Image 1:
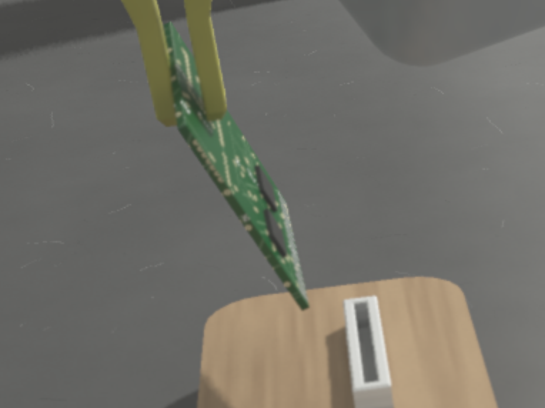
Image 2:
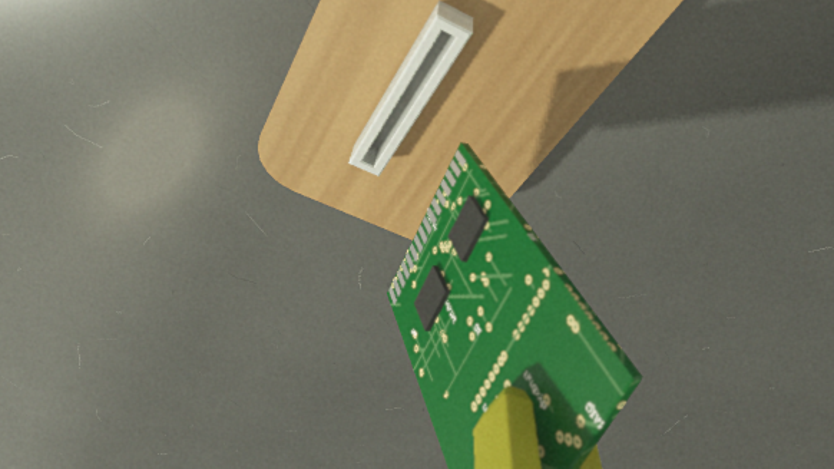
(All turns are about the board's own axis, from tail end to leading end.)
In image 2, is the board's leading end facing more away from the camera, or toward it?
away

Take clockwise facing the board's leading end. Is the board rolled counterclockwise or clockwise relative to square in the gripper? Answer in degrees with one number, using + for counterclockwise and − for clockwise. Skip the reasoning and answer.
-2

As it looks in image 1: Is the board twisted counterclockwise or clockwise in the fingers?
counterclockwise
